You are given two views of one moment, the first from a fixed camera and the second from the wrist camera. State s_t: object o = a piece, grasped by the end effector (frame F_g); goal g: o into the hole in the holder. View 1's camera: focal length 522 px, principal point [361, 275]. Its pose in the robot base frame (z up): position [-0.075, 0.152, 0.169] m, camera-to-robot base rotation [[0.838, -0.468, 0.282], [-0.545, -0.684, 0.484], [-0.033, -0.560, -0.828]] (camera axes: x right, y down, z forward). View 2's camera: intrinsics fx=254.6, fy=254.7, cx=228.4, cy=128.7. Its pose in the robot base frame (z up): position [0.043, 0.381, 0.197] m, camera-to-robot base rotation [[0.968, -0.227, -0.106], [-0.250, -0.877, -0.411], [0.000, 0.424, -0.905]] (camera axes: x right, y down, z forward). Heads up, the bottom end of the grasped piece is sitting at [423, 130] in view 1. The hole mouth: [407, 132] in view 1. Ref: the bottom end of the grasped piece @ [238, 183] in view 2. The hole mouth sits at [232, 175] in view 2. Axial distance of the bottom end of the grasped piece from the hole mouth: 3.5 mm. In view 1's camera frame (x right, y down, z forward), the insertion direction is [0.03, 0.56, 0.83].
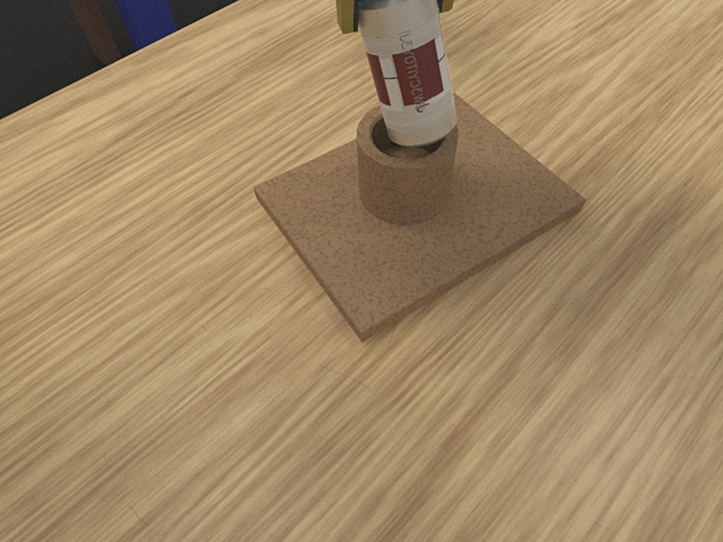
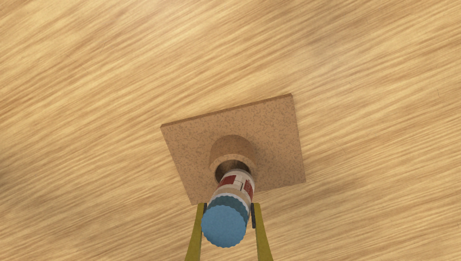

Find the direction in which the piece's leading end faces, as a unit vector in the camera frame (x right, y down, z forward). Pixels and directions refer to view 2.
[0.16, -0.15, 0.98]
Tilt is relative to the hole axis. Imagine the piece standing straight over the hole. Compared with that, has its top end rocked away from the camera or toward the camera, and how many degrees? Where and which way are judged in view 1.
Away from the camera, 11 degrees.
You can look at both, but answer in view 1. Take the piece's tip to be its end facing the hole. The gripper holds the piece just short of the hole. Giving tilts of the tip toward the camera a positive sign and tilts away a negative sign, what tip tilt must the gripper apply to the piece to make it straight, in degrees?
-11°
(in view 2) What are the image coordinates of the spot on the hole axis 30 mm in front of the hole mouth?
[233, 203]
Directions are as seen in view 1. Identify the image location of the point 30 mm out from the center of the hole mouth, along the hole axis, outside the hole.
[410, 58]
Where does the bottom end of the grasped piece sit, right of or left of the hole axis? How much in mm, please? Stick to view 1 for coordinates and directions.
right, 5.8 mm
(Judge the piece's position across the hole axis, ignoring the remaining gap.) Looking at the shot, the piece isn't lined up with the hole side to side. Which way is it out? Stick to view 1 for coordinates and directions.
Right
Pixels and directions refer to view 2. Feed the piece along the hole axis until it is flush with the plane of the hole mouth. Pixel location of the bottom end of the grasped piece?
[237, 181]
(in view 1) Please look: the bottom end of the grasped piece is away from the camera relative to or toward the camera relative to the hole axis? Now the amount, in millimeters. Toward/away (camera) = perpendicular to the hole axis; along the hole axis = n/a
toward, 2.9 mm
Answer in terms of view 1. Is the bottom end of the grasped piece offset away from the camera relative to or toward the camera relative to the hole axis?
toward
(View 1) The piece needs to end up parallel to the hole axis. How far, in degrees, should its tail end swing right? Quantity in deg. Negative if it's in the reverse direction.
+15
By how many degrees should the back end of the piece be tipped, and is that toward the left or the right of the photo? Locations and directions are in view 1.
15°, toward the right.
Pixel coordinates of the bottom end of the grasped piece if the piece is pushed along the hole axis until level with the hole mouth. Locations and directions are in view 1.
[422, 138]
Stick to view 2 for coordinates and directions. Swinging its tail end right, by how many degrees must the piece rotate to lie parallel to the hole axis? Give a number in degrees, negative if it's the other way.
+9
